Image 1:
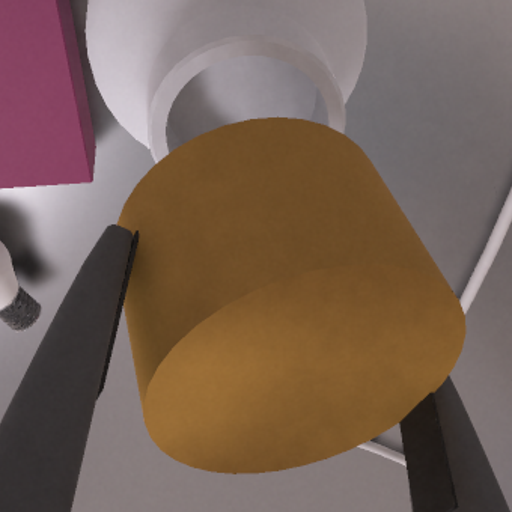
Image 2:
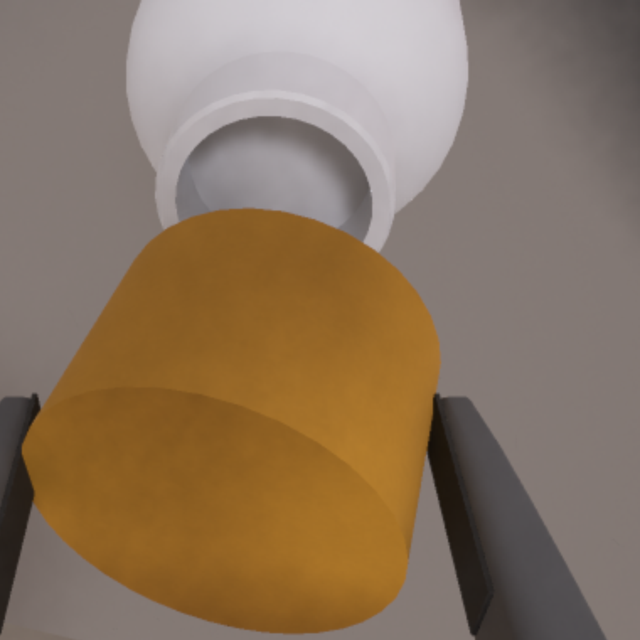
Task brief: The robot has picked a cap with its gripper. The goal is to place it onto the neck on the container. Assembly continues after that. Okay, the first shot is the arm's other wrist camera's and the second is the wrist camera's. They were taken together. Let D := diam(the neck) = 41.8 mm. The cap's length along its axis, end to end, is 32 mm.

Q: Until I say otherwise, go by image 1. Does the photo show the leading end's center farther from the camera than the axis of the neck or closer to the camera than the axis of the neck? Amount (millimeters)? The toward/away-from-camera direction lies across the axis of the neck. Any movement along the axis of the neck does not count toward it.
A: closer, 2.1 mm
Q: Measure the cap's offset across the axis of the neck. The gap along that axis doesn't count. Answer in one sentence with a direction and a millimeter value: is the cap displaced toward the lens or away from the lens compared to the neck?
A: It is displaced 2.1 mm toward the lens.
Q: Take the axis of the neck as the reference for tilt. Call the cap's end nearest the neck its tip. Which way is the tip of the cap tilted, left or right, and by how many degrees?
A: Left, 7 degrees
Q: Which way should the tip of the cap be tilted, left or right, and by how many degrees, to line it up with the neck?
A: Right, 7 degrees
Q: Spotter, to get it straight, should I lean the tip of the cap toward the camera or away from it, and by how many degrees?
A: Away from the camera, 5°
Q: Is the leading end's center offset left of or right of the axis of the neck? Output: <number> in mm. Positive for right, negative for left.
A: -3.1
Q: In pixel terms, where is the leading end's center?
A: (251, 234)
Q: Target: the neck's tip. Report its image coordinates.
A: (248, 133)
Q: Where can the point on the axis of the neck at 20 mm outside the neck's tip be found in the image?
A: (260, 189)
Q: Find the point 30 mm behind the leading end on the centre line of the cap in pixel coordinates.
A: (306, 375)
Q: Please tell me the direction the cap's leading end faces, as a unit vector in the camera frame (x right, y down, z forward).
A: [-0.26, -0.70, 0.67]
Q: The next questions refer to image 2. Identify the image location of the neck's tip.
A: (272, 210)
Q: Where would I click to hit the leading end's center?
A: (274, 348)
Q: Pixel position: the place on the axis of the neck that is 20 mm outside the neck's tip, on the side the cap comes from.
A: (259, 281)
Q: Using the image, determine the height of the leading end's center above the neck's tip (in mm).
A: 35.2 mm
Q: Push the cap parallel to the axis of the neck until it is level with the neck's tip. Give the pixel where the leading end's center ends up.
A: (294, 210)
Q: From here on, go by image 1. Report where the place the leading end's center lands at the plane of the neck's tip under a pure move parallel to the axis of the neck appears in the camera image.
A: (232, 128)
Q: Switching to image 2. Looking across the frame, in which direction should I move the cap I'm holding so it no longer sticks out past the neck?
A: To the left.
